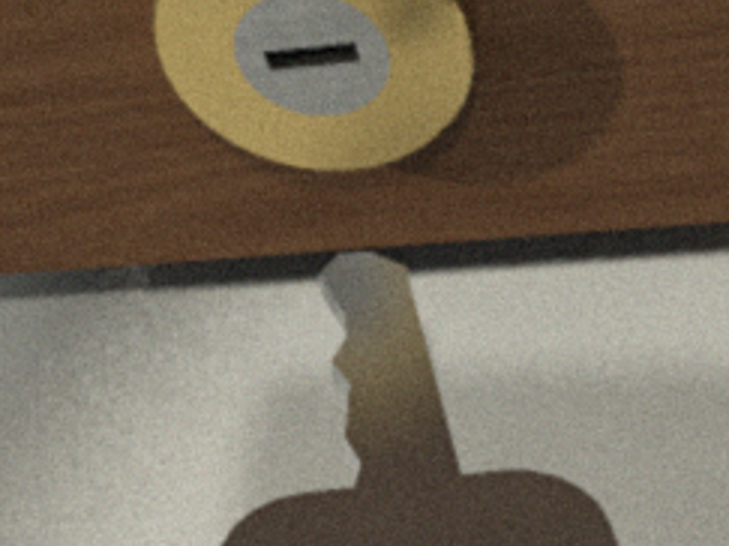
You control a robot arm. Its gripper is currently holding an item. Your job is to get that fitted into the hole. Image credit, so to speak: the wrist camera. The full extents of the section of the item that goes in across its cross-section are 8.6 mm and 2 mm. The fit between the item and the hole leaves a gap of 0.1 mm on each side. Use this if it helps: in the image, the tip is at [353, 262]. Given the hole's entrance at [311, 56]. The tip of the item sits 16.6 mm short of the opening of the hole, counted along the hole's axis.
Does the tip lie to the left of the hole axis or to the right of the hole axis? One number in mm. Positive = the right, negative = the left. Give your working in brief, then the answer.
Tip at [353, 262], hole at [311, 56]
Gap along the axis ≈ 16.6 mm
Pushed straight in, it lands at [375, 136]
Its miss has a component of 78.7 px to the right
Scale that way ≈ 10.54 px/mm
Offset = 78.7 / 10.54 = 7.5 mm
So: 7.5
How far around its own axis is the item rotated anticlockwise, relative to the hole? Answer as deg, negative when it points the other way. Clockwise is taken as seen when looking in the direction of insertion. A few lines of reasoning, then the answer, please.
Across its tip, its midline runs from [339, 263] to [367, 261]
Matched to the hole, that would run from [339, 266] to [367, 258]
So it's rolled about 12° clockwise
So: -12
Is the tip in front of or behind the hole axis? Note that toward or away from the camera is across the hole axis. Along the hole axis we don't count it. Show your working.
Tip at [353, 262], hole at [311, 56]
Gap along the axis ≈ 16.6 mm
Pushed straight in, it lands at [375, 136]
Its miss has a component of 64.5 px away from the viewer
Scale that way ≈ 7.84 px/mm
Offset = 64.5 / 7.84 = 8.2 mm
So: Behind
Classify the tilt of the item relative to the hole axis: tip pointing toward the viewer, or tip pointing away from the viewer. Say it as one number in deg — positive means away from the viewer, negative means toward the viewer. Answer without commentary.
18
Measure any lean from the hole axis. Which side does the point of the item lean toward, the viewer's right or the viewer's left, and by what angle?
The viewer's left, 11°
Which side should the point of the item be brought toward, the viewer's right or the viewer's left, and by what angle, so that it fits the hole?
The viewer's right, 11°
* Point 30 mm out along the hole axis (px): [255, 301]
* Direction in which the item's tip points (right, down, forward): [-0.18, -0.58, 0.80]
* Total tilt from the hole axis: 21°
